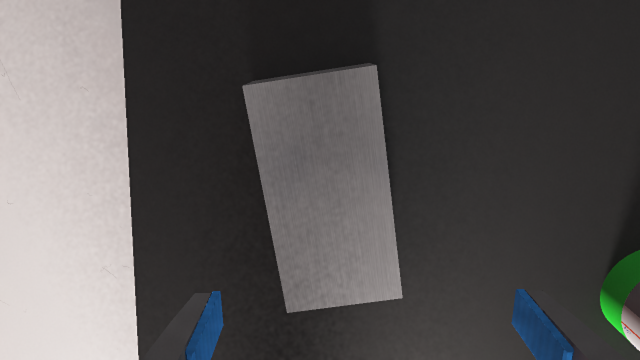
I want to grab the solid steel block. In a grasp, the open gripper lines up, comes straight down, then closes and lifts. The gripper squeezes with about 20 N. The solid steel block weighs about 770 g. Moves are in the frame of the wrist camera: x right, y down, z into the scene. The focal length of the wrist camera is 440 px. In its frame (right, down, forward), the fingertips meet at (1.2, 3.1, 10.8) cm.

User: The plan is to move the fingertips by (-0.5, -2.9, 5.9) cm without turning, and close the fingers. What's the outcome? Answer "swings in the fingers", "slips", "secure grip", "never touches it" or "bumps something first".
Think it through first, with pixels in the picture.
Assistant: Open fingertips: (243, 186) and (431, 184)
Their height above the table: 1.6 cm
Way in: clear.
The fingers overlap it by 0.8 cm from their tips.
Width at the pads: 4.6 cm
Once gripped, the pads press on it about 5° from head-on.
Weight: about 770 g
Center of mass: (327, 189), 0.3 cm horizontally from the middle of where it's gripped
The pads can hold that.
Answer: secure grip
